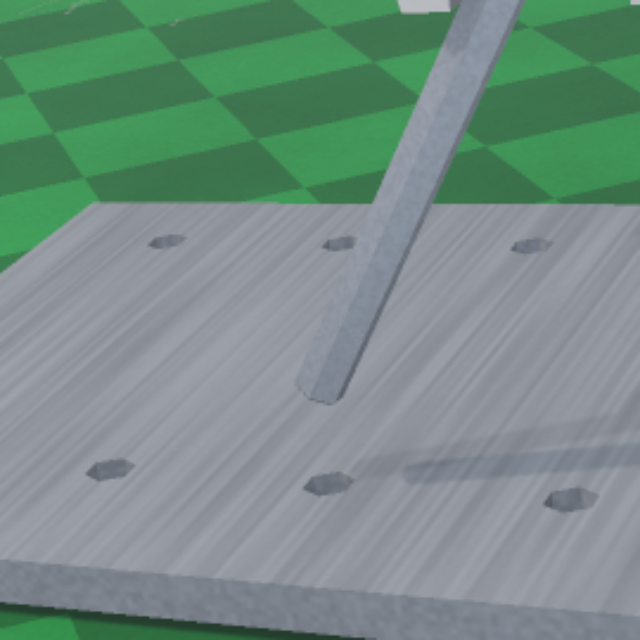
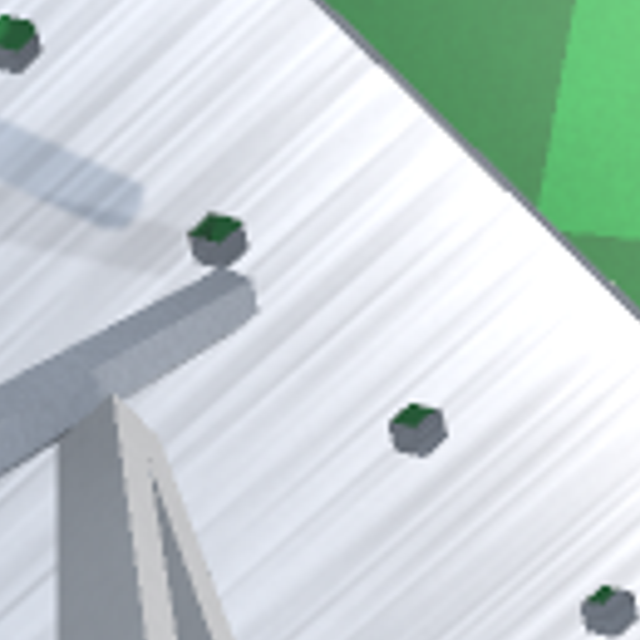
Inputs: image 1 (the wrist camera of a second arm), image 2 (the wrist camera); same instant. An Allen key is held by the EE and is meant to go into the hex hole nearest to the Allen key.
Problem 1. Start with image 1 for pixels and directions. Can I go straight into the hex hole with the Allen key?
Not yet. Swing the Allen key's back end 28° left and 8° to the far side, pivoting on its leading end. Then slide it straight in.
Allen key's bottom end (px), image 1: x=317, y=391
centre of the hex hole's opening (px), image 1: x=329, y=484
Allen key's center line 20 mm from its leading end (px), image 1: x=416, y=171
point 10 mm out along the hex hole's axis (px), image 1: x=315, y=372
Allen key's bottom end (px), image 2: x=230, y=298
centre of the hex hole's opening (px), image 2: x=218, y=241
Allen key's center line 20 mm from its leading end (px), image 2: x=126, y=357
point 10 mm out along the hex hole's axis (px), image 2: x=233, y=310
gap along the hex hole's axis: 8.3 mm
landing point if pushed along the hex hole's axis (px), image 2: x=218, y=242
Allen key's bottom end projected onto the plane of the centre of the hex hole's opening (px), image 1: x=328, y=483
